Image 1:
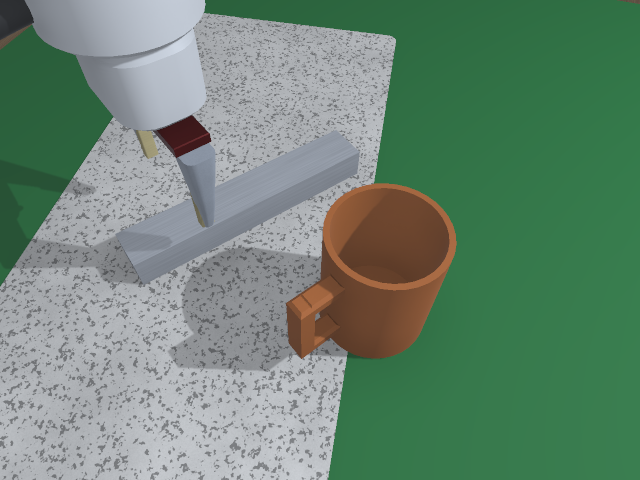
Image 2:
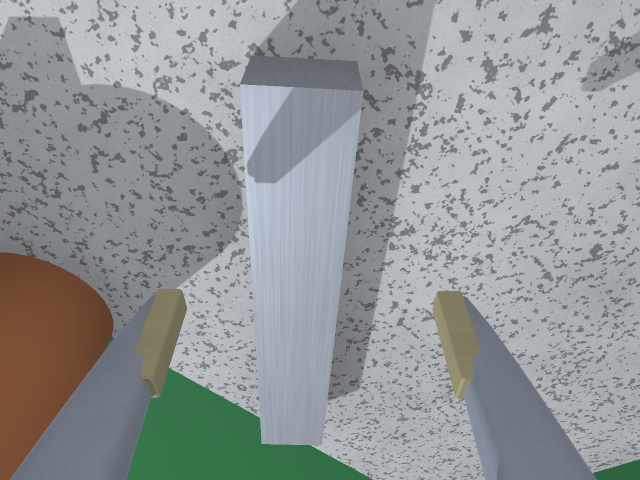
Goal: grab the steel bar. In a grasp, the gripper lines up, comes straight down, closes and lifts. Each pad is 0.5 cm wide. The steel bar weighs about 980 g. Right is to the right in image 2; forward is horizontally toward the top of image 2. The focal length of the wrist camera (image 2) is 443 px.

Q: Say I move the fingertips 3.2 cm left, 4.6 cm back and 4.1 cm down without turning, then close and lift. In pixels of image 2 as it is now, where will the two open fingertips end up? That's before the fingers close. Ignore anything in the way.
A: (152, 304) and (315, 305)

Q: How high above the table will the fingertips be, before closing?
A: 1.0 cm

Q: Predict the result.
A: A finger hits the steel bar on the way in.
